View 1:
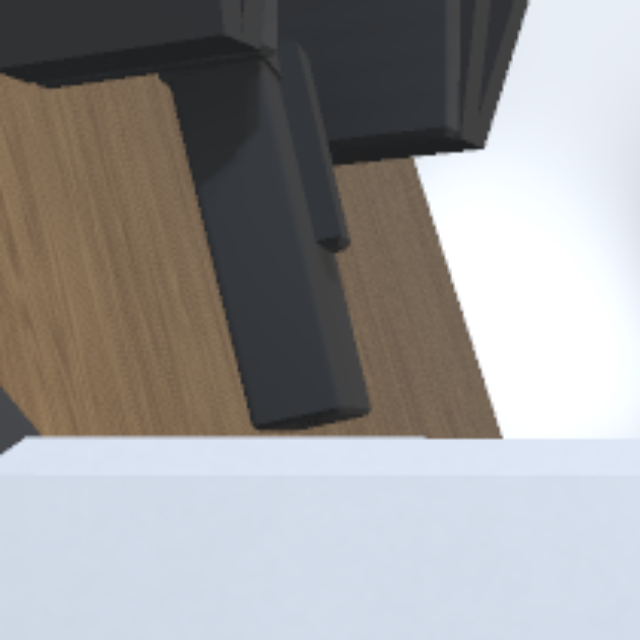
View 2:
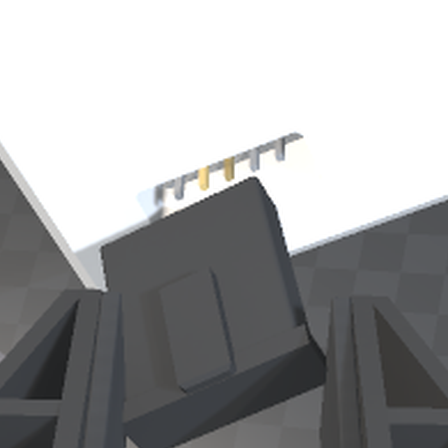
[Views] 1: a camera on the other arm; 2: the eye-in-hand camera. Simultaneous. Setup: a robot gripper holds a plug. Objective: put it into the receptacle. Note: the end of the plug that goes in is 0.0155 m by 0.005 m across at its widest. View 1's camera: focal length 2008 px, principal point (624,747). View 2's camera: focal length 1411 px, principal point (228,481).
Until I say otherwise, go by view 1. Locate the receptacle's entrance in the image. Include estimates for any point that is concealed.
(308,477)

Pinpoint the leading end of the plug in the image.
(316,422)

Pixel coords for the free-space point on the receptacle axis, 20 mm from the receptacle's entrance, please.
(305,104)

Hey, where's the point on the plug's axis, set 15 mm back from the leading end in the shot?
(253,153)

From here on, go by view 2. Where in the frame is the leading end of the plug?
(187,226)

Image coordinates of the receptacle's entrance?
(228,187)

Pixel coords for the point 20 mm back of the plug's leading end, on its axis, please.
(225,401)

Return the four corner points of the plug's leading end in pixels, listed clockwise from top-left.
(97,245), (255,171), (277,207), (124,278)

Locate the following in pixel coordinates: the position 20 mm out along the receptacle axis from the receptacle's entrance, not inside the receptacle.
(225,332)

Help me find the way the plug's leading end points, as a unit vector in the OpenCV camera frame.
[-0.17, -0.81, 0.57]

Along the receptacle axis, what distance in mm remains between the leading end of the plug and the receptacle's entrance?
3.4 mm

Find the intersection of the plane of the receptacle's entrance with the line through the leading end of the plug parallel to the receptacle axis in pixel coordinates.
(188,204)

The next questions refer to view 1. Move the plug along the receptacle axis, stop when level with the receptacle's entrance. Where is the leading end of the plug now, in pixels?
(317,483)

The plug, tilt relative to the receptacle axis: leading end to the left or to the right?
Right

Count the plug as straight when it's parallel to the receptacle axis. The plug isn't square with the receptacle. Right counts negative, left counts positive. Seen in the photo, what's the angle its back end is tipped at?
13°

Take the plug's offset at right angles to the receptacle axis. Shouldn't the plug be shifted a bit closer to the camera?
Yes

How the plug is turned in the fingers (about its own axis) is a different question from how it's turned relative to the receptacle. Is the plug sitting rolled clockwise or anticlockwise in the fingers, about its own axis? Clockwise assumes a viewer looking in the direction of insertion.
Anticlockwise

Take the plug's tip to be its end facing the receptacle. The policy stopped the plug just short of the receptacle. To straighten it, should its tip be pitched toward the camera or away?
Its tip should be pitched toward the camera.

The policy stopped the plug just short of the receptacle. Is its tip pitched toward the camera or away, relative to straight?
Its tip is pitched away from the camera.

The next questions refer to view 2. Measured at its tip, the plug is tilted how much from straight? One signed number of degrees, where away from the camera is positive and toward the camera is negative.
-8°

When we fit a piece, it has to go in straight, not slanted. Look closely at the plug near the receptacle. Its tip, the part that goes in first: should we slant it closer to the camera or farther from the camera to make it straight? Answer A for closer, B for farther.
B
